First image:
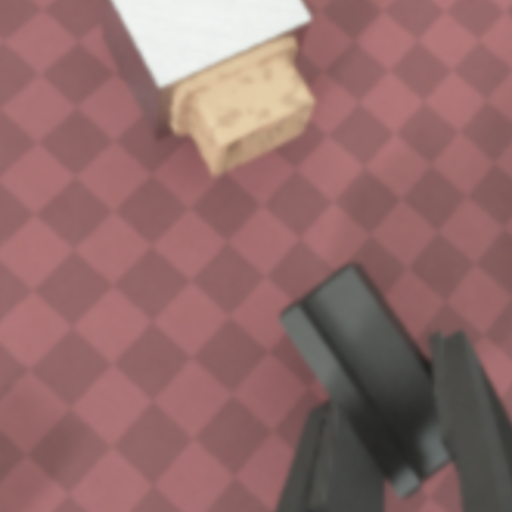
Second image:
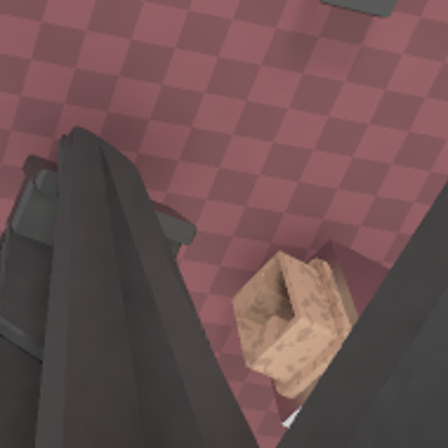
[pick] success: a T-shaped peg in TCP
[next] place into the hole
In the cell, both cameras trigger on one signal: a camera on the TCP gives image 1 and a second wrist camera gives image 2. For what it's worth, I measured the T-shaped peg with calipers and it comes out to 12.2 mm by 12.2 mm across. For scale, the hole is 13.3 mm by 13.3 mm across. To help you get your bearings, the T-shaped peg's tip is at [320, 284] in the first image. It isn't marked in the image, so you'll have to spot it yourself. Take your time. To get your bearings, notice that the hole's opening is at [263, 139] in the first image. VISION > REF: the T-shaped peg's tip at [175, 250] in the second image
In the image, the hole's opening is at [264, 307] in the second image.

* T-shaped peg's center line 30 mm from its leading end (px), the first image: [440, 457]
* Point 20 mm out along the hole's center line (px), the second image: [180, 267]
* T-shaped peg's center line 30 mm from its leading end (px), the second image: [27, 195]
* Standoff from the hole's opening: 0.0236 m
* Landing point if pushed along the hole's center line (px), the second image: [275, 298]
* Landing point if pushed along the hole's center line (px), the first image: [245, 148]
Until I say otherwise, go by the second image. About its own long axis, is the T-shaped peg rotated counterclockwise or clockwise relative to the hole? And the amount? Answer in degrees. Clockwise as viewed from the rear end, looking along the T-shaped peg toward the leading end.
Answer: Counterclockwise, 31.5 degrees
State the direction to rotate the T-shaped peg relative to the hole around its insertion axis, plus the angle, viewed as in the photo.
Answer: clockwise, 31.5°
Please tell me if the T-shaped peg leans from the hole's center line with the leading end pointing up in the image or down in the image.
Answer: Up
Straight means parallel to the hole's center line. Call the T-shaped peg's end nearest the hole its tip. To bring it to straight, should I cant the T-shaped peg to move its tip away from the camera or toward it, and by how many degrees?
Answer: Tip away from the camera, 3.7°
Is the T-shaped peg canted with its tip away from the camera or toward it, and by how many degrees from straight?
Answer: Tip toward the camera, 3.7°
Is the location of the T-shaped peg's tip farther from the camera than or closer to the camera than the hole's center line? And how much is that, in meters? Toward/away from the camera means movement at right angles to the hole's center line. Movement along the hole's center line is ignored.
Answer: Closer, 0.0022 m
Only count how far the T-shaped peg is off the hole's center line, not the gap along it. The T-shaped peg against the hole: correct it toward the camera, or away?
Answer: away
